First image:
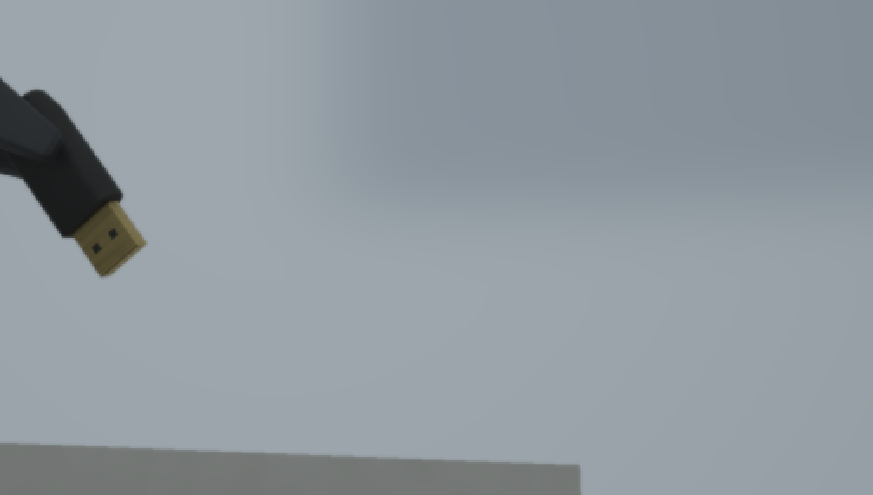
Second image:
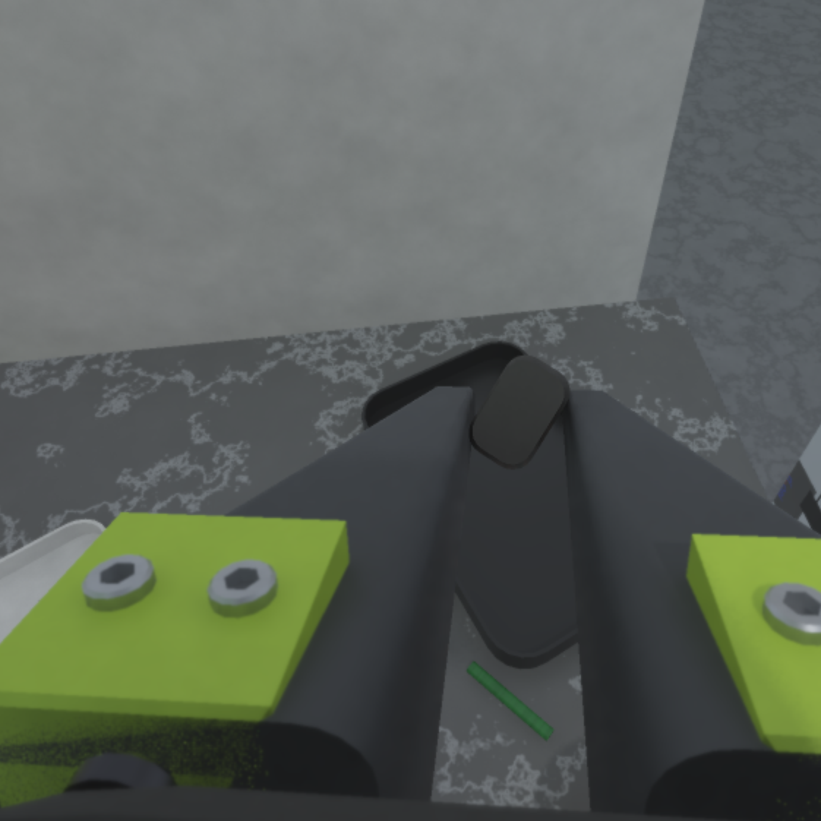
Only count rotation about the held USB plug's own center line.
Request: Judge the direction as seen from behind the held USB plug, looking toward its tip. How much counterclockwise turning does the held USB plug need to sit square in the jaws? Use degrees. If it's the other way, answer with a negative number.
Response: 31

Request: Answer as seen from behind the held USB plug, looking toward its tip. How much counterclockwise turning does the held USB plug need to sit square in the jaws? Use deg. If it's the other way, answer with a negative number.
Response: 31
